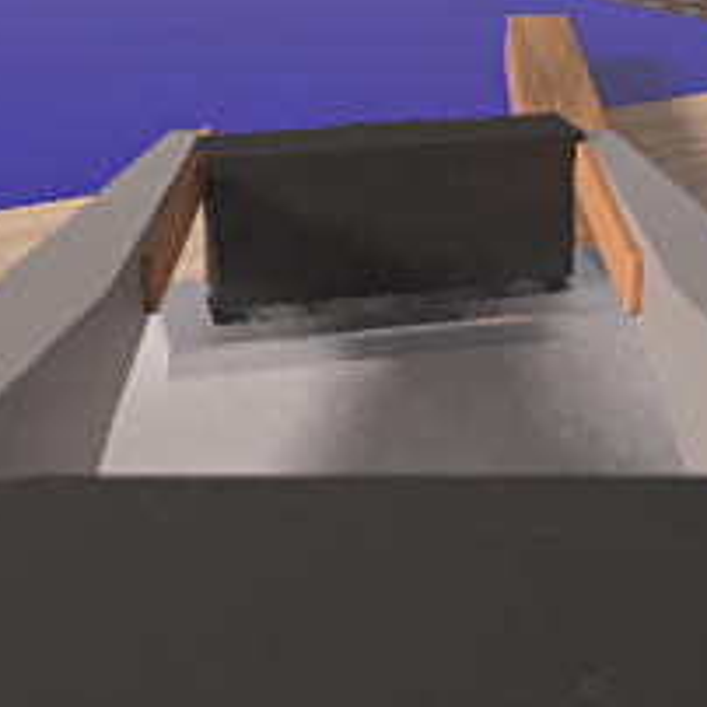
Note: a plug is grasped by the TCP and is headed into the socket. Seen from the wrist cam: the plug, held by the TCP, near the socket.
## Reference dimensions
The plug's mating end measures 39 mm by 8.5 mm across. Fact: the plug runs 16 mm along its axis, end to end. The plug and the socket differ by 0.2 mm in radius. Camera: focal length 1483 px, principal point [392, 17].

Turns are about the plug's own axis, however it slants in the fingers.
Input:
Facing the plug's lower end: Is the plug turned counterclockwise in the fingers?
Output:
No
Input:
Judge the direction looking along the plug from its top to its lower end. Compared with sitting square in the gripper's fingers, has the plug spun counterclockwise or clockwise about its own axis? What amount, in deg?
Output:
Counterclockwise, 14°
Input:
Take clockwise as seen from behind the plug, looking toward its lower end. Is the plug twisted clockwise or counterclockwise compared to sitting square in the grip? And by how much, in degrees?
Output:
Counterclockwise, 14°
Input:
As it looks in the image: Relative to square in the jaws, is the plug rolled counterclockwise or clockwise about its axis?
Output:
Counterclockwise
